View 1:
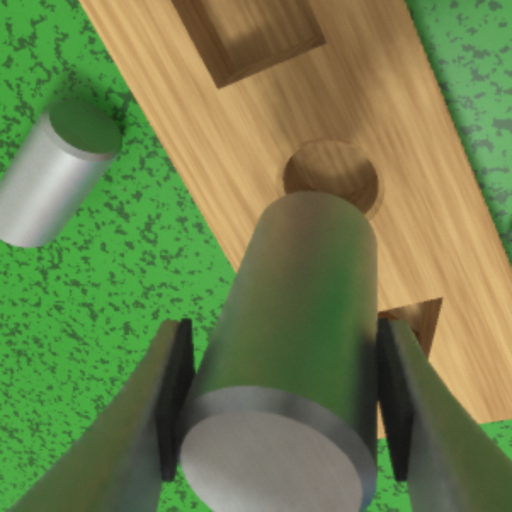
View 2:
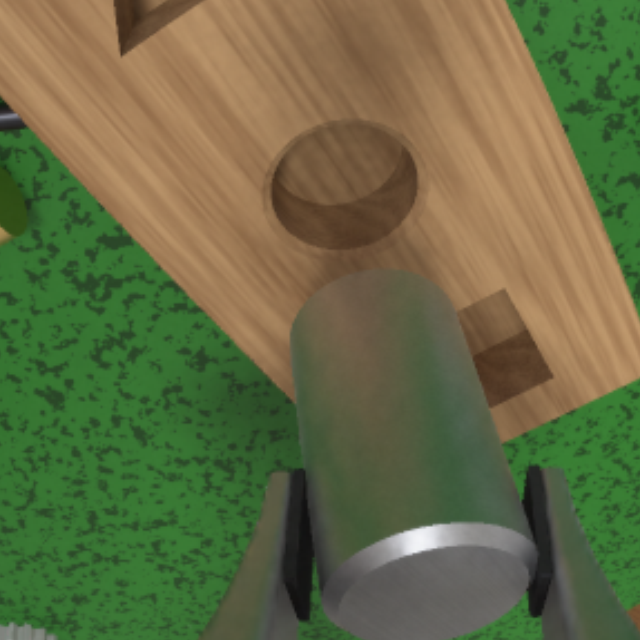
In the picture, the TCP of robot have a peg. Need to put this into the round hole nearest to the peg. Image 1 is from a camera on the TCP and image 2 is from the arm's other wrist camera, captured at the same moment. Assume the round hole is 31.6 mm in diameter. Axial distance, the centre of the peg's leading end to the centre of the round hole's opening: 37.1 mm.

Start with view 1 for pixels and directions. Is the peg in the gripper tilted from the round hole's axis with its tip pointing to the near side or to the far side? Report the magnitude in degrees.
0 deg
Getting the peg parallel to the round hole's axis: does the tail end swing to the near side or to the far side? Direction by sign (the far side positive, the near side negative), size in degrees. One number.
0
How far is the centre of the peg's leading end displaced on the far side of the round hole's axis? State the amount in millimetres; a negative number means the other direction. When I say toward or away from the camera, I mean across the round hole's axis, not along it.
-6.4
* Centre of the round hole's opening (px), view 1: (329, 187)
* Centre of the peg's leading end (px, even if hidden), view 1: (315, 240)
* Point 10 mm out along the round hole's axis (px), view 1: (326, 203)
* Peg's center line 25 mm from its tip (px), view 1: (300, 316)
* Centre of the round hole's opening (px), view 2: (346, 194)
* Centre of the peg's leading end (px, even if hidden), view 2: (372, 330)
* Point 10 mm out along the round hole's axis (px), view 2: (351, 219)
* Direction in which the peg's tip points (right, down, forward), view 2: [-0.21, -0.74, 0.64]
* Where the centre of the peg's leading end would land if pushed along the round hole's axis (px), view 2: (348, 219)
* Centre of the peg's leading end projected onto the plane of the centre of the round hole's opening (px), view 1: (329, 169)
